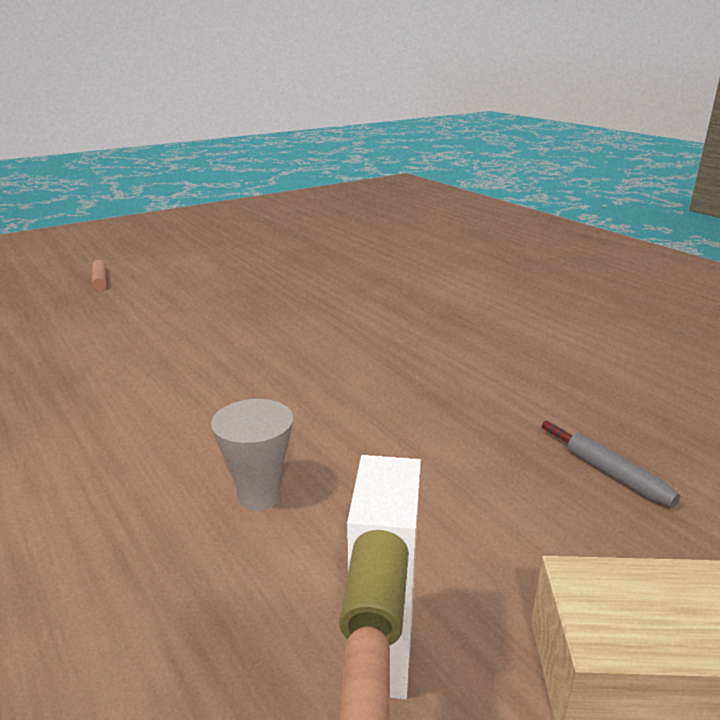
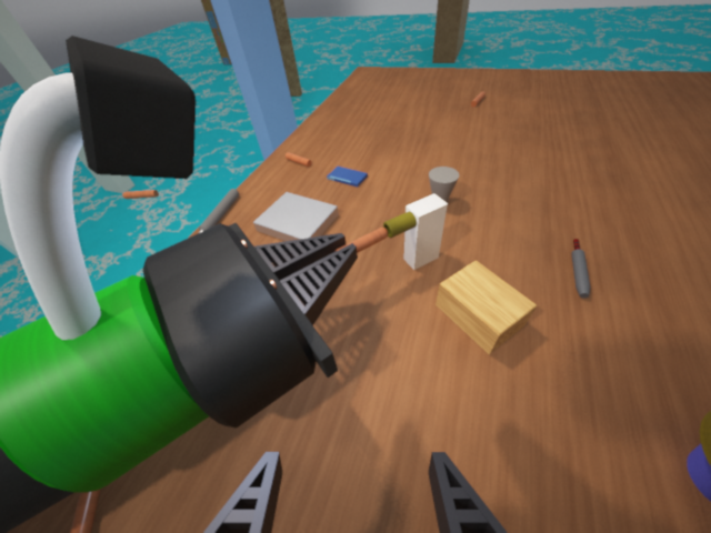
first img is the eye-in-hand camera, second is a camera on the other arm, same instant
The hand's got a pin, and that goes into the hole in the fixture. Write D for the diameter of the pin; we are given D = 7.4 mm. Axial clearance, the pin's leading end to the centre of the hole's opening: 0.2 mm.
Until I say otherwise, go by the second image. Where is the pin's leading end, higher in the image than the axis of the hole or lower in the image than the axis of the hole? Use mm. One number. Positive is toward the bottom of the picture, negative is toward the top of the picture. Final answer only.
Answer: 0.5
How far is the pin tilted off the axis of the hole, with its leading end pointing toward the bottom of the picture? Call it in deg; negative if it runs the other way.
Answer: -2
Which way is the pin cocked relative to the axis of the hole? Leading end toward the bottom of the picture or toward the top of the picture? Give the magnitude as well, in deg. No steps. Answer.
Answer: 2° up
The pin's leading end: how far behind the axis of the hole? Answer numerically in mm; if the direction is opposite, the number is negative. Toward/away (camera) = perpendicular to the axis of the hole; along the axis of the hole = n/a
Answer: 0.9
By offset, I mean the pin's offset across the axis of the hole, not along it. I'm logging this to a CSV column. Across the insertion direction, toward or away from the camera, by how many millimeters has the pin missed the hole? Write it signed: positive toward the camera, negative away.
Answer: -0.9
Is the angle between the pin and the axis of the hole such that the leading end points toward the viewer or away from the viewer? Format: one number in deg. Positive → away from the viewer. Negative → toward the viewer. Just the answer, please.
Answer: 4
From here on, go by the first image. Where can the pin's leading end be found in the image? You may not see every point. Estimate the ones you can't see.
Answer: (368, 633)
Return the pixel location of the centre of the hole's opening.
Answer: (370, 628)
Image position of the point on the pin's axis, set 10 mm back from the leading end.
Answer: (366, 684)
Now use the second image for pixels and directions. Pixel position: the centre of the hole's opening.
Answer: (387, 230)
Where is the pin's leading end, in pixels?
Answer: (386, 231)
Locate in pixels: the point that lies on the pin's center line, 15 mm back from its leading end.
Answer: (367, 241)
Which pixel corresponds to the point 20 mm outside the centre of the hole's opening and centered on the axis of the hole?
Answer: (359, 242)
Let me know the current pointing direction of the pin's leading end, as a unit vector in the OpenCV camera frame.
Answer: [0.83, -0.44, 0.33]
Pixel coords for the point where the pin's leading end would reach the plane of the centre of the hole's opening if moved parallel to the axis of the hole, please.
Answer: (387, 231)
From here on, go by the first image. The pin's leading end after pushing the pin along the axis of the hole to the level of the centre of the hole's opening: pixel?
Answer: (368, 632)
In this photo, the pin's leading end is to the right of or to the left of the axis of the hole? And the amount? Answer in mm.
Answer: 0.2 mm left
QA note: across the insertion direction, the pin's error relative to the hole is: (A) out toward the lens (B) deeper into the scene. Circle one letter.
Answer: B
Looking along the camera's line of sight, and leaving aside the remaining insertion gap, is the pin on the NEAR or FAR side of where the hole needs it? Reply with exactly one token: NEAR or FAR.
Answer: FAR
